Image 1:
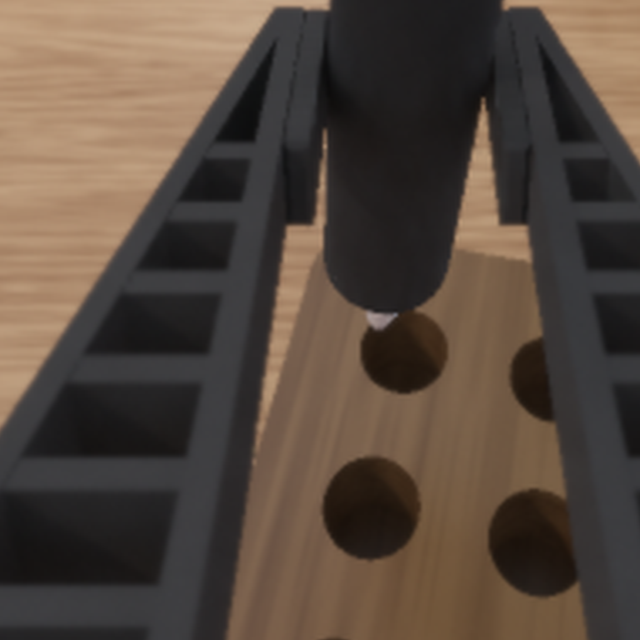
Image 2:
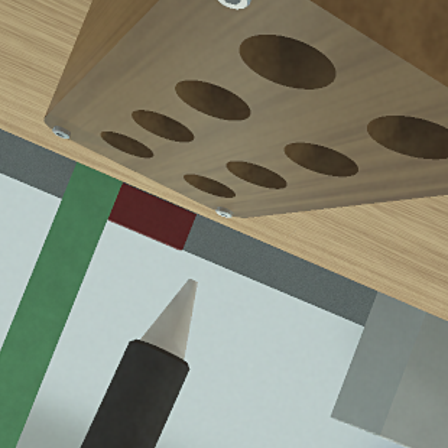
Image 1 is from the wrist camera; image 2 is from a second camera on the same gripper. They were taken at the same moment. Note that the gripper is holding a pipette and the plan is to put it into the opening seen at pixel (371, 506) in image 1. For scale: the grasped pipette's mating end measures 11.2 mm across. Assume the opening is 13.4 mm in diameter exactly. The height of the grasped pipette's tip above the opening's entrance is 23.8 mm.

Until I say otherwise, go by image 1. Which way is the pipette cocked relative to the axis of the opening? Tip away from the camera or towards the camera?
Away

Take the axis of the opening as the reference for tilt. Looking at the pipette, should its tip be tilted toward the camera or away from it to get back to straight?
toward
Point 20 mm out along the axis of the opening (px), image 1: [367, 444]
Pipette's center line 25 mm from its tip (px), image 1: [389, 228]
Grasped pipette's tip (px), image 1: [379, 320]

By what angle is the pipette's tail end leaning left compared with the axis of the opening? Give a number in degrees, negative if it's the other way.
-4

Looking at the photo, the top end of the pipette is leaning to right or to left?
right
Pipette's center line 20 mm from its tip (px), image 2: [157, 360]
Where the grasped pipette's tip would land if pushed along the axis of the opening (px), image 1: [382, 402]
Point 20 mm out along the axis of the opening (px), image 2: [221, 263]

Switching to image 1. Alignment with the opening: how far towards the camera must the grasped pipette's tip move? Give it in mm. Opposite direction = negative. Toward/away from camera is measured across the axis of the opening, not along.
14.2

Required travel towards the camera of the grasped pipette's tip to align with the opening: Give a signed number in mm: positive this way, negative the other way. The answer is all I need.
14.2
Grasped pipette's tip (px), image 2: [193, 280]

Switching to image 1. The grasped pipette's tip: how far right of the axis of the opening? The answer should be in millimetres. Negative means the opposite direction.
2.1
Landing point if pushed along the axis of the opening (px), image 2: [230, 185]
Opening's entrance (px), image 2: [256, 175]
